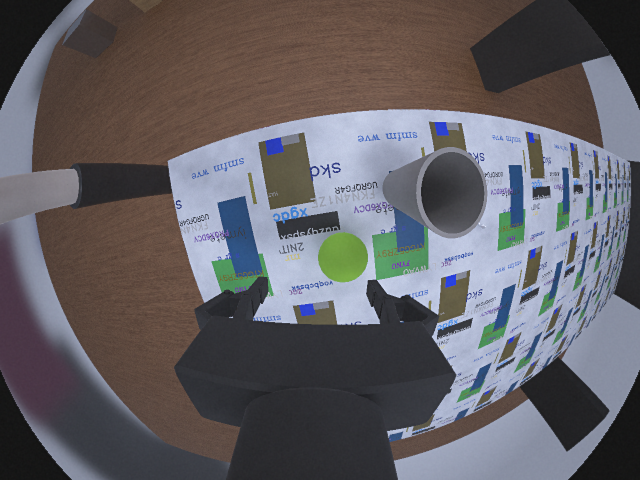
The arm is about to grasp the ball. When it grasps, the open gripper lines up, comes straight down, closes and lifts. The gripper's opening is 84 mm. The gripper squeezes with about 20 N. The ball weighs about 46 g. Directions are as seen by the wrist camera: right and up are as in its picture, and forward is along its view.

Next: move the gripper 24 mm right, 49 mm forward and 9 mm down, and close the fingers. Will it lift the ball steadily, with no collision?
No

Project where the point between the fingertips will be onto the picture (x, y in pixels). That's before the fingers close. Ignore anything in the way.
(340, 284)

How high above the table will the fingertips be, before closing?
33 mm
